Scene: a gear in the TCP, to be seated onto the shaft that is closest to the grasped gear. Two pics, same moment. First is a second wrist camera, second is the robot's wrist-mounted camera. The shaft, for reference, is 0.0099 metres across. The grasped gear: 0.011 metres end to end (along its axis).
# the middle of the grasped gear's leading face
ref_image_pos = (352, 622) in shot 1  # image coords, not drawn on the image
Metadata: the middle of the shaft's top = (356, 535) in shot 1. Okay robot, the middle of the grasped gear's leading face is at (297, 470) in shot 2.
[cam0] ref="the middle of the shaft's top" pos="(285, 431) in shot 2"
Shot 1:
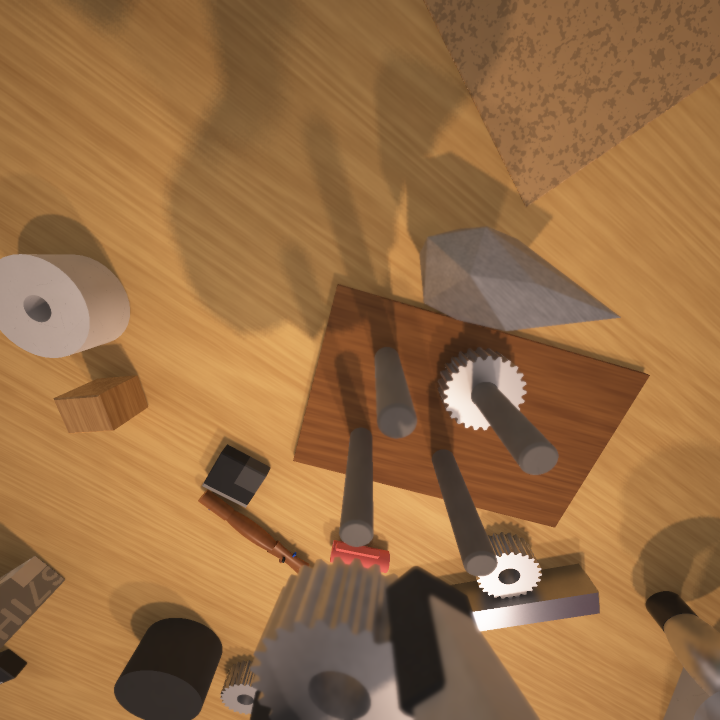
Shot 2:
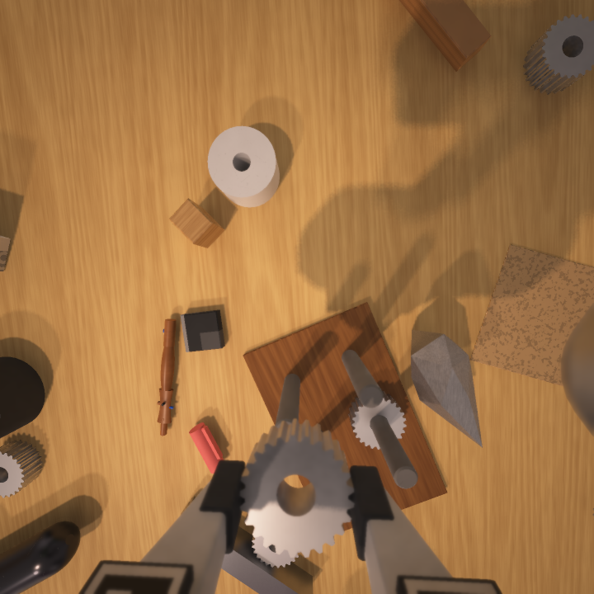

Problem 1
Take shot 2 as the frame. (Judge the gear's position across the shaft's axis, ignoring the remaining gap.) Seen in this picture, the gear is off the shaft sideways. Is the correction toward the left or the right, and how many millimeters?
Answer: Toward the left, 5.3 mm

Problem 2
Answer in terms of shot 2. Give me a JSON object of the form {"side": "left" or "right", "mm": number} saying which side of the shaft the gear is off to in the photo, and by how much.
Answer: {"side": "right", "mm": 5.3}

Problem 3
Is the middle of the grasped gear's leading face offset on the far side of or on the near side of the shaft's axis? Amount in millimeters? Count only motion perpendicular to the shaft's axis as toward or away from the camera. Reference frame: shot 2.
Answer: 4.6 mm to the near side

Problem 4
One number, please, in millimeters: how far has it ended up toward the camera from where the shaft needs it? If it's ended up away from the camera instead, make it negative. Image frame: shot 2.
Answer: +4.6 mm

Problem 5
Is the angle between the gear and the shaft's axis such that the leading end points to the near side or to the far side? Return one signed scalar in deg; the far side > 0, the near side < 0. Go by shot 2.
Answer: 9.1

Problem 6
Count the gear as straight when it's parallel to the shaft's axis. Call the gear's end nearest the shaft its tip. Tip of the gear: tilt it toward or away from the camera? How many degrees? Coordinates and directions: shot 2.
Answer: Toward, 9.1°
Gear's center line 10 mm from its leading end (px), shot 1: (341, 684)
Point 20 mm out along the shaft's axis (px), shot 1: (352, 612)
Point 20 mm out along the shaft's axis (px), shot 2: (281, 467)
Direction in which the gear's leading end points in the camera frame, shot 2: [0.05, 0.08, 1.00]
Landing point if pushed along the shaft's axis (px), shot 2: (299, 421)
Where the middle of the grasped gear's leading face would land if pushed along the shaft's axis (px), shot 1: (357, 515)
